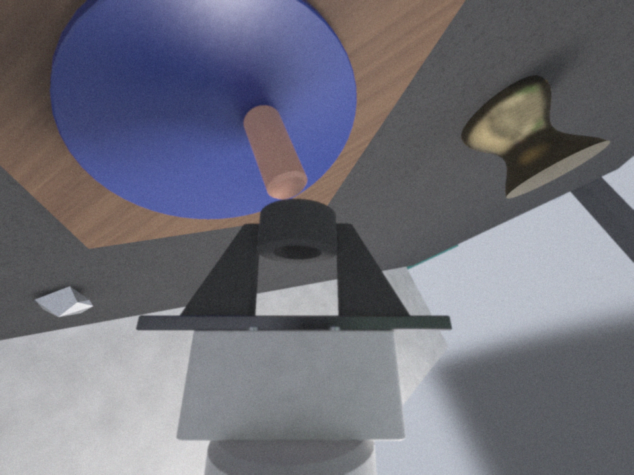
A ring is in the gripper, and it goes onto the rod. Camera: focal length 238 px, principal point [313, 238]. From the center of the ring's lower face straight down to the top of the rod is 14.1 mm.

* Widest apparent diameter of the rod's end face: 35 px
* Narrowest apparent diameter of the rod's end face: 19 px
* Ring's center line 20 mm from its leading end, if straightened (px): [311, 250]
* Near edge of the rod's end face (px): [285, 179]
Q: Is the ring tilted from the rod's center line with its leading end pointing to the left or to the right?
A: Right
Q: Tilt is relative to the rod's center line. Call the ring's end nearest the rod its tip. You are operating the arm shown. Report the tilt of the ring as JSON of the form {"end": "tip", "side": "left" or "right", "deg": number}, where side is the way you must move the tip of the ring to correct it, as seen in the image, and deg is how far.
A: {"end": "tip", "side": "left", "deg": 21}
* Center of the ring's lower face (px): [298, 217]
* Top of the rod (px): [288, 188]
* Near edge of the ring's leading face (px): [291, 198]
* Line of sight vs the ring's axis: 64°
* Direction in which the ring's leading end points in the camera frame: [0.00, -0.94, 0.35]
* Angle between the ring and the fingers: 0°
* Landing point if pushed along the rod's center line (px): [289, 196]
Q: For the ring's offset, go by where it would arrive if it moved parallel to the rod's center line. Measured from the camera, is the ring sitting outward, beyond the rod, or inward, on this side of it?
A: Outward
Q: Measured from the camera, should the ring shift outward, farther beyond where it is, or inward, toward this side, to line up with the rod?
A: Inward
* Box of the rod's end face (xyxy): [271, 177, 305, 199]
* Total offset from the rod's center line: 7.3 mm
